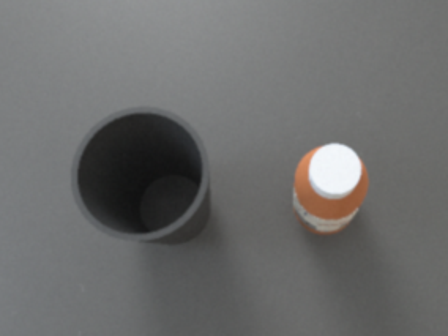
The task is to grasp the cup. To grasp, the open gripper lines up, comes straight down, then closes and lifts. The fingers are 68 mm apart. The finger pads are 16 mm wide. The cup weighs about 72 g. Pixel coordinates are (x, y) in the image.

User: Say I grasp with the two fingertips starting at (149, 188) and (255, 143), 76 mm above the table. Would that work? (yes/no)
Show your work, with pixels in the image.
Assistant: Way in: clear.
The fingers overlap it by 32 mm from their tips.
Width at the pads: 6 mm
Once gripped, the pads press on it about 10° from head-on.
Weight: about 72 g
Center of mass: (159, 192), 34 mm horizontally from the middle of where it's gripped
The pads can hold that.
Answer: yes
